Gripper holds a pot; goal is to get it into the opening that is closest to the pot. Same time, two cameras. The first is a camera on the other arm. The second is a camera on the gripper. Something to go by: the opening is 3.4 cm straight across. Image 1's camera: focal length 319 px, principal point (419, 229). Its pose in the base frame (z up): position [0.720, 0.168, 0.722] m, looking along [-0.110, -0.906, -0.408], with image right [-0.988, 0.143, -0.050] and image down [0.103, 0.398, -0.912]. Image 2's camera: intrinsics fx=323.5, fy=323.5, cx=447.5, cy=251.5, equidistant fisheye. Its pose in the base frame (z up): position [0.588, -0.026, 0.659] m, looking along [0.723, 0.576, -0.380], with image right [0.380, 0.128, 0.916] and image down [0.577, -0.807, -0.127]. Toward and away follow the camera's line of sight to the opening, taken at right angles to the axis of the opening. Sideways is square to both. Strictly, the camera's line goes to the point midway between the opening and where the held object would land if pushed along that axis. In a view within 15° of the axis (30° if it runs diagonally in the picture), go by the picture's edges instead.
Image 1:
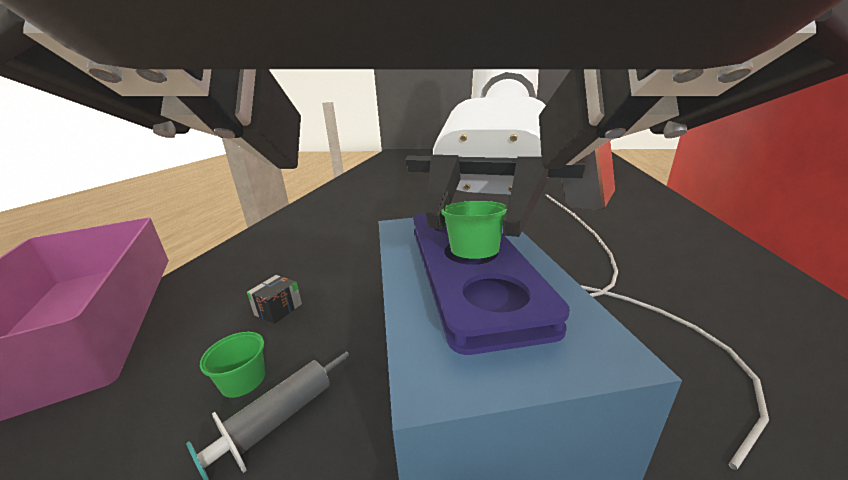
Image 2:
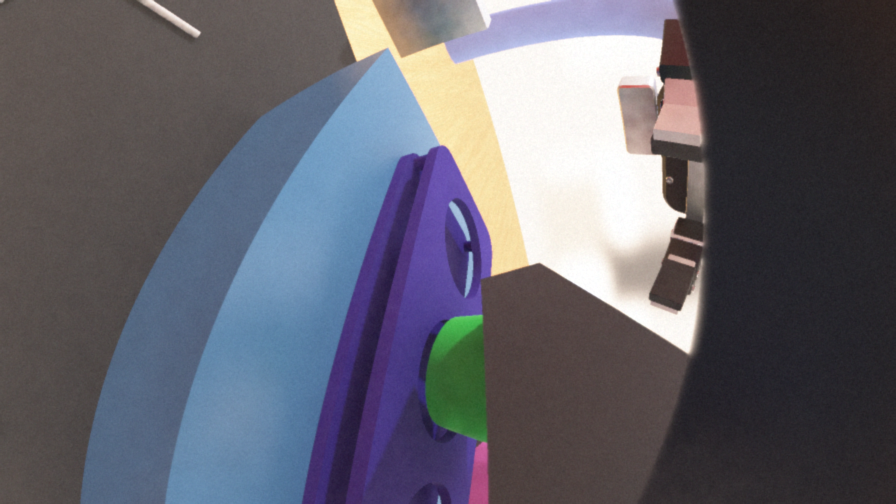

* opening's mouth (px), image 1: (470, 251)
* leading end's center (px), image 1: (474, 249)
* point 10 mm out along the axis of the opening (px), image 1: (471, 237)
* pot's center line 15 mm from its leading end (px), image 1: (474, 226)
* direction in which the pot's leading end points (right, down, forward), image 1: [0.07, 0.95, 0.29]
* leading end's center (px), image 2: (454, 372)
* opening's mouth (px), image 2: (448, 381)
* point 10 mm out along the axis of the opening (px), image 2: (484, 382)
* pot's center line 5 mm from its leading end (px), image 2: (471, 374)
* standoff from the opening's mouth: 2.1 mm
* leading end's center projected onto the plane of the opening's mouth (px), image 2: (447, 372)
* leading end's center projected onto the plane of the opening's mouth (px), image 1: (474, 252)
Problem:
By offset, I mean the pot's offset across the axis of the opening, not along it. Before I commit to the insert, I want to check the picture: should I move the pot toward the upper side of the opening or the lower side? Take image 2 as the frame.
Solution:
Move it toward the lower side in the picture.
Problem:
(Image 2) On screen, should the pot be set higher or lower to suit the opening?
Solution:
lower
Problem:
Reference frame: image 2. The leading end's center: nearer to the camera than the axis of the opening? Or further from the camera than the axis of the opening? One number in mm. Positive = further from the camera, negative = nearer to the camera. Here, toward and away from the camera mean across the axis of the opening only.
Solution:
-1.3
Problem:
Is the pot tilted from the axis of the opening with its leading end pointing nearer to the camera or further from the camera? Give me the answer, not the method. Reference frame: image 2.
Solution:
further
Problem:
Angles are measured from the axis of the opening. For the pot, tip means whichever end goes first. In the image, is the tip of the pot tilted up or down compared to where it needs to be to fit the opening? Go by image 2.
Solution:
up
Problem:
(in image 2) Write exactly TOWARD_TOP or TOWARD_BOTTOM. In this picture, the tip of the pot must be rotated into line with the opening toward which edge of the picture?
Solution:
TOWARD_BOTTOM
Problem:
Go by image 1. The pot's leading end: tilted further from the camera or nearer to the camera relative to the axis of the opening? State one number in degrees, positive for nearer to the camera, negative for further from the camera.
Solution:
7
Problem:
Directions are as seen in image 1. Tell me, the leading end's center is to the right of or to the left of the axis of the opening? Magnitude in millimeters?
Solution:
2.5 mm right
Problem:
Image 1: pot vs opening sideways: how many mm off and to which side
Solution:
2.5 mm, right
